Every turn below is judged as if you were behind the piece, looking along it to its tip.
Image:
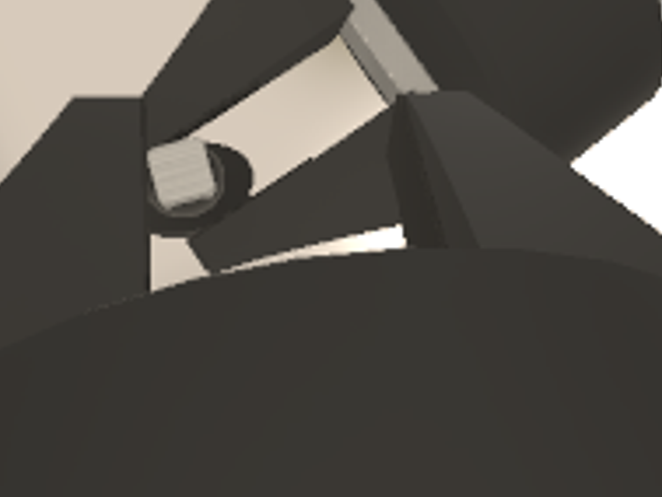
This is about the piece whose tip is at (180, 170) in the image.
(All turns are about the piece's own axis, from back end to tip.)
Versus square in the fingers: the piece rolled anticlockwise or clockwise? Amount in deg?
18° anticlockwise
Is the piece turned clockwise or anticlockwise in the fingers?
anticlockwise
